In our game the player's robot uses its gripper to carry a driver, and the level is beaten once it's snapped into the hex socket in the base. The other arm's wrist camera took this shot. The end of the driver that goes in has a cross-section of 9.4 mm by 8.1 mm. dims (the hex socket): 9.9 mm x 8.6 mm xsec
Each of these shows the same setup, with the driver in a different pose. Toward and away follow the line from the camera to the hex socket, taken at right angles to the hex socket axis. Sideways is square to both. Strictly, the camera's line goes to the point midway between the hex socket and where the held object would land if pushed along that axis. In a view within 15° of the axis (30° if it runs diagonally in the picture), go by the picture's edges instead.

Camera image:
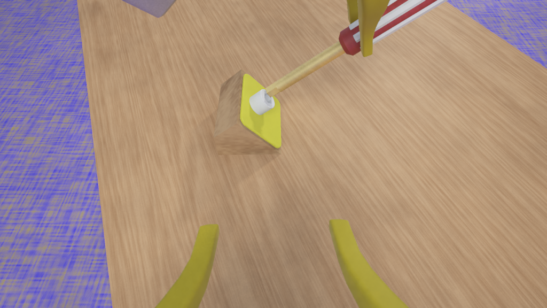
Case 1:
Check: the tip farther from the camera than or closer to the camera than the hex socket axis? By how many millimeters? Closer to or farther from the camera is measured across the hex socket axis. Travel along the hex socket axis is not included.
Farther, 4 mm
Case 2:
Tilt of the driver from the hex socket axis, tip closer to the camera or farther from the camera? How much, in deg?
Closer, 3°
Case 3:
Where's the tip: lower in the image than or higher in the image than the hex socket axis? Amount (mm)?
Higher, 3 mm
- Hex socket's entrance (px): (267, 98)

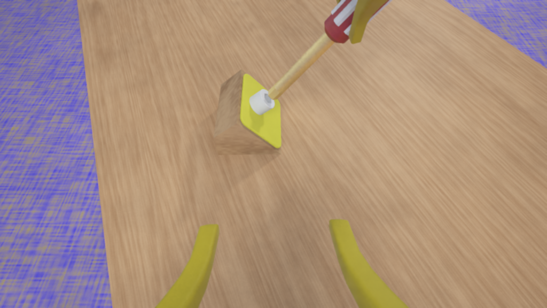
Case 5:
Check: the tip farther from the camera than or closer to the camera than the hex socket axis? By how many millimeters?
0 mm
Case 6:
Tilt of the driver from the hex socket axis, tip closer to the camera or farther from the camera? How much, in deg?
Farther, 10°
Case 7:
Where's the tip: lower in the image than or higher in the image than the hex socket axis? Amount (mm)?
0 mm
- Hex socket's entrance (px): (267, 98)

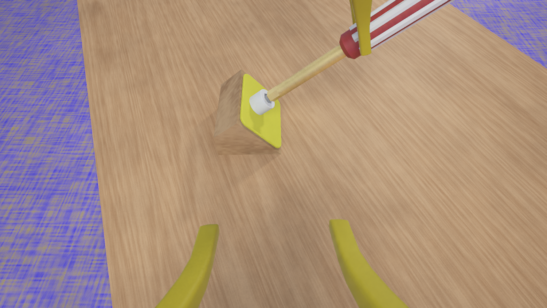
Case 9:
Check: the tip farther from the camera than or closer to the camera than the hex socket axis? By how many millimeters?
0 mm
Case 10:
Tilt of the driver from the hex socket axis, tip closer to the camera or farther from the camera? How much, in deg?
0°
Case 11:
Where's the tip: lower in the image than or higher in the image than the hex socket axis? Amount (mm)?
0 mm
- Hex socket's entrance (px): (267, 98)

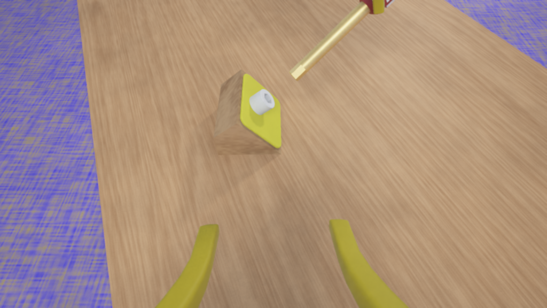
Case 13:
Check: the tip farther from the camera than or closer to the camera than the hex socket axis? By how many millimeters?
Closer, 3 mm
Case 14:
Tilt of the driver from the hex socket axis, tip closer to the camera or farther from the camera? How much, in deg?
Closer, 18°
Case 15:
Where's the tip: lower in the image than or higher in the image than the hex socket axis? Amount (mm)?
Higher, 3 mm
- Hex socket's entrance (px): (267, 98)

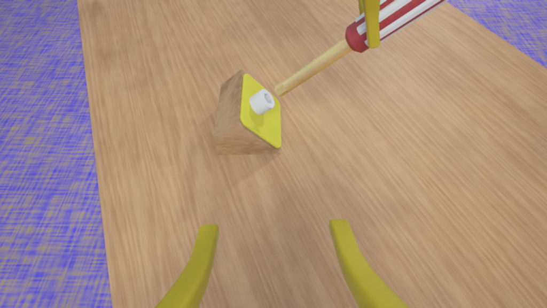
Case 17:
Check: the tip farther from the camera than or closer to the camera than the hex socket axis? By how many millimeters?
0 mm
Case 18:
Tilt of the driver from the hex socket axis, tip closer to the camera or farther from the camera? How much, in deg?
Farther, 9°
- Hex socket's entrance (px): (267, 98)

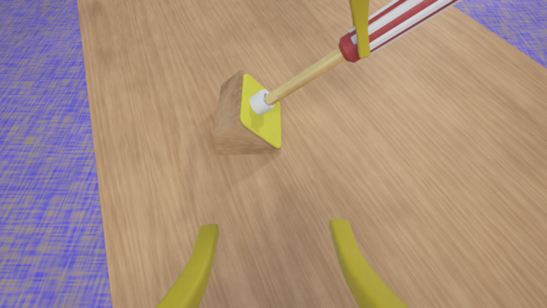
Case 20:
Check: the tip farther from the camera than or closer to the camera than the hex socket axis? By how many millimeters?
Closer, 5 mm
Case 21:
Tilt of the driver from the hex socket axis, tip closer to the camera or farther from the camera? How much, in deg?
0°
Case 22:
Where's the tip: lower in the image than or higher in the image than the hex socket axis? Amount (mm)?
Lower, 2 mm
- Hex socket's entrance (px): (267, 98)

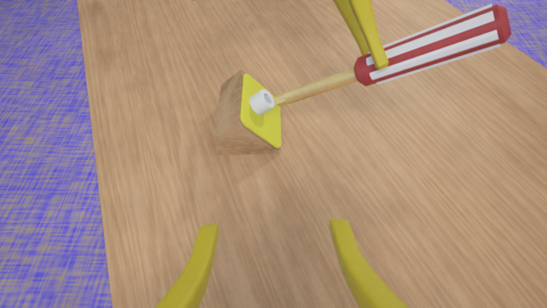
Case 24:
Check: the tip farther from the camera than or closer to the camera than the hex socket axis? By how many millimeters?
Closer, 4 mm
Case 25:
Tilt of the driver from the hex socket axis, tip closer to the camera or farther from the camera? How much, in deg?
Farther, 11°
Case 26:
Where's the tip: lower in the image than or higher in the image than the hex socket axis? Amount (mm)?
Lower, 6 mm
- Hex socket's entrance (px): (267, 98)

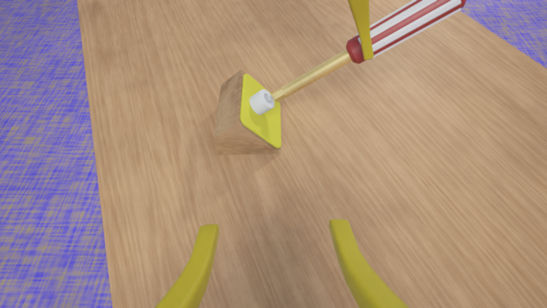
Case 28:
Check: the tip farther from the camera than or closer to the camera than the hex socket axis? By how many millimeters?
Farther, 9 mm
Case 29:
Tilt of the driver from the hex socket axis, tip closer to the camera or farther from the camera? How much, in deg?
Closer, 7°
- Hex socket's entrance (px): (267, 98)
